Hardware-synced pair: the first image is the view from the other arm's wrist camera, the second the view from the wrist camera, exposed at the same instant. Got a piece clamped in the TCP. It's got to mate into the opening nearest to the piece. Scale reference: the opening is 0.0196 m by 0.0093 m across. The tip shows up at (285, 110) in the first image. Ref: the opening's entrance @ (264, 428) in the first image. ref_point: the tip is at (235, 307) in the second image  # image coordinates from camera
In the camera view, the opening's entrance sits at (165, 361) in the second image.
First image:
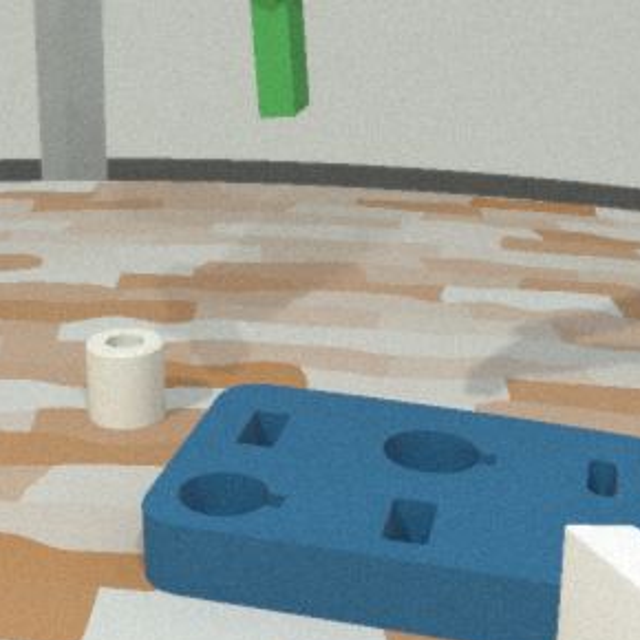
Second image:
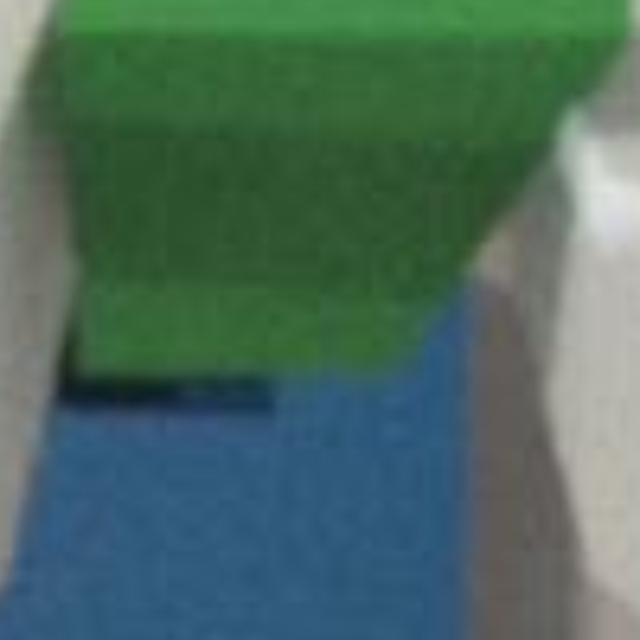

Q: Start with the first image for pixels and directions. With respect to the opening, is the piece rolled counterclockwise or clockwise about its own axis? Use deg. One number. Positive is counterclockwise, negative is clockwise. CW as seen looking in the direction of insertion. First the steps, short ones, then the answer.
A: Across its tip, its midline runs from (267, 111) to (302, 110)
Matched to the opening, that would run from (268, 111) to (302, 110)
So it's rolled about 2° counterclockwise
So: 2

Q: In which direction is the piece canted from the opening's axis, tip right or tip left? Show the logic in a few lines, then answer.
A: Tip at (285, 110)
20 mm back along its center line: (278, 23)
If it were straight, that would be at (286, 23)
The difference has a component of 7.9 px left
At about 4.64 px/mm, that's 7.9 / 4.64 = 1.7 mm
Its back end leans asin(1.7 / 20) = 5° that way, so its tip points right
So: Right

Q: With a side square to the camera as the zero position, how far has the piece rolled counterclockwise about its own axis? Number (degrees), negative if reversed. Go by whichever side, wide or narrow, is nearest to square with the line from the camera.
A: -12

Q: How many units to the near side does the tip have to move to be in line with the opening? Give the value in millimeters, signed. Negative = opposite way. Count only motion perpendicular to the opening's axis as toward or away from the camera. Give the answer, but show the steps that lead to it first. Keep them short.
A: Tip at (285, 110), opening at (264, 428)
Gap along the axis ≈ 78.2 mm
Pushed straight in, it lands at (277, 426)
Its miss has a component of 2.6 px to the far side
Scale that way ≈ 1.72 px/mm
Offset = 2.6 / 1.72 = 1.5 mm
So: 1.5

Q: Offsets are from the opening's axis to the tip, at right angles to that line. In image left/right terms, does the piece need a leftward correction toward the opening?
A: Yes

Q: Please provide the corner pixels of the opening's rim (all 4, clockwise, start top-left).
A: (256, 410), (291, 414), (272, 447), (235, 442)

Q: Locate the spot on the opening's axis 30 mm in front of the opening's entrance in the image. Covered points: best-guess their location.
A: (266, 313)

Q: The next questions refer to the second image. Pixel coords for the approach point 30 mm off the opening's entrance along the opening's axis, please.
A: (174, 331)

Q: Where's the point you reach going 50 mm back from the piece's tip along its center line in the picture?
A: (305, 61)

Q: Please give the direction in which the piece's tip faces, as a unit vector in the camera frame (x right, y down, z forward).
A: [-0.09, 0.23, 0.97]

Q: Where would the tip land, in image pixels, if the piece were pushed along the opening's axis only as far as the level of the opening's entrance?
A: (190, 395)

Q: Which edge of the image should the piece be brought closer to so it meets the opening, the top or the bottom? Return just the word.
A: top

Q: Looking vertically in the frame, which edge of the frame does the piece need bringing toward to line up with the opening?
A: The top edge
